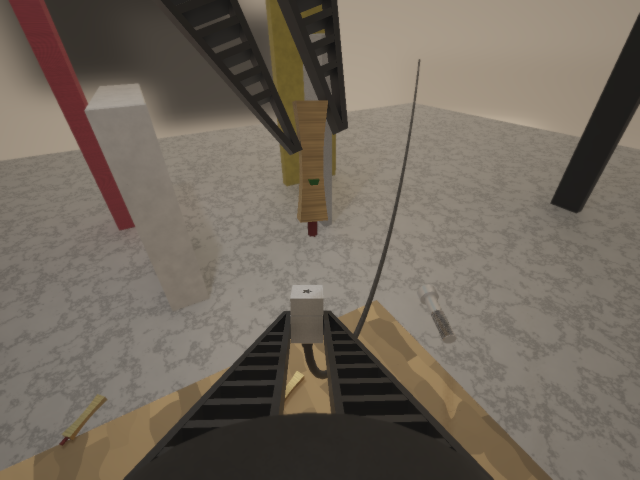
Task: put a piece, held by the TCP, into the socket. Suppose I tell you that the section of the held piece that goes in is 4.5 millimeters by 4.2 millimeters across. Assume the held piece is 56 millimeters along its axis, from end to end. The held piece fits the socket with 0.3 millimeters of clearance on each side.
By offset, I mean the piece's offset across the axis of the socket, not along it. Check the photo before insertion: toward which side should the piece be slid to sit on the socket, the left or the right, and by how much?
The left, 2.5 mm

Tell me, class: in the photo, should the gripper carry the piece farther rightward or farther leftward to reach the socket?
It should carry it farther leftward.

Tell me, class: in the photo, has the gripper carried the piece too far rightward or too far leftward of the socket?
It has carried it too far rightward.

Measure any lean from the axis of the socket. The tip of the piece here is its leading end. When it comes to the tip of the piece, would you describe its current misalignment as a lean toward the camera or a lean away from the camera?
Away

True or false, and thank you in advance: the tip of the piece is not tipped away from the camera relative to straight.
False

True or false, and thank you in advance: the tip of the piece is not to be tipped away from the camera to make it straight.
True
